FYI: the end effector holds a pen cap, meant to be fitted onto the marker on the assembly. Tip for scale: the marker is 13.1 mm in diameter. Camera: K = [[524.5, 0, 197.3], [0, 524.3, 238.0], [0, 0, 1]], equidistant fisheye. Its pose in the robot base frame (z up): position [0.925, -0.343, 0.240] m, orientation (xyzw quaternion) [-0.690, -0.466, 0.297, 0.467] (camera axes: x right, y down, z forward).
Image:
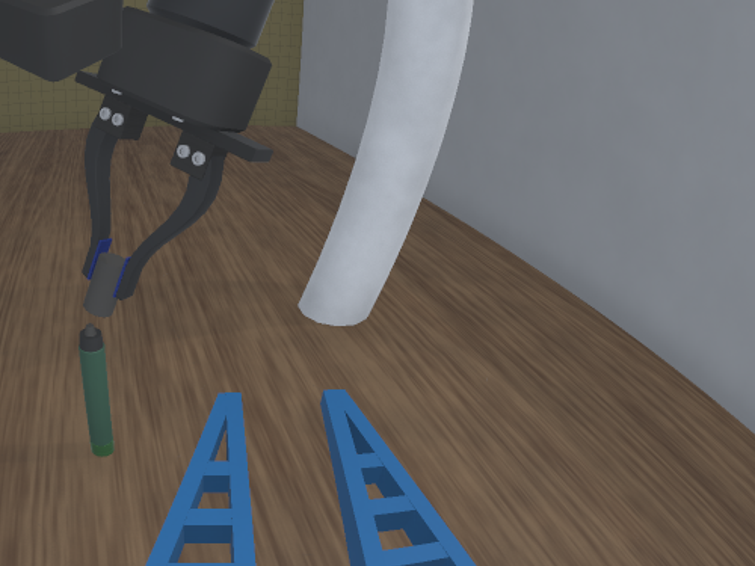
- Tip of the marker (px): [89, 325]
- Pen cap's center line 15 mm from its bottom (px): [106, 284]
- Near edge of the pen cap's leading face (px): [98, 317]
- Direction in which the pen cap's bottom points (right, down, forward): [-0.36, 0.88, 0.31]
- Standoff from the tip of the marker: 7.4 mm
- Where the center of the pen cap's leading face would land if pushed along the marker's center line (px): [98, 320]
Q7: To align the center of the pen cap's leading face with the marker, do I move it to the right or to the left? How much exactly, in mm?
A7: Left, 5.0 mm
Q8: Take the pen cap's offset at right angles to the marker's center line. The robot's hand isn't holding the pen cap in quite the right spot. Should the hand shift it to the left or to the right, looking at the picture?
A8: It should shift it to the left.
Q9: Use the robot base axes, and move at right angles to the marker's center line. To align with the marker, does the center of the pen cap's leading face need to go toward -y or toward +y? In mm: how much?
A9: -y, 5.6 mm
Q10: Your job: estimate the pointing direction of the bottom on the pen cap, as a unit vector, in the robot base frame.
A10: [-0.08, -0.33, -0.94]
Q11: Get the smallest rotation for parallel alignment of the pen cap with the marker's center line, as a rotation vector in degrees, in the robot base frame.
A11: [19, -5, 0]
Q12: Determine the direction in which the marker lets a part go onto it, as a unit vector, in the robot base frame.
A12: [0.00, 0.00, -1.00]
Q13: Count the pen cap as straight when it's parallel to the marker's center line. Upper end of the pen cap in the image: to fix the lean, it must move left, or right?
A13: left
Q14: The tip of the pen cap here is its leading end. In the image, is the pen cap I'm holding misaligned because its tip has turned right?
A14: No
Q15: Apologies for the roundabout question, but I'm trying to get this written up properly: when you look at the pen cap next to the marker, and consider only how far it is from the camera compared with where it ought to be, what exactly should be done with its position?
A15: Move it closer to the camera
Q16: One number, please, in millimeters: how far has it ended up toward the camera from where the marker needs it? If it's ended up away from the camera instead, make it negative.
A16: -3.9 mm
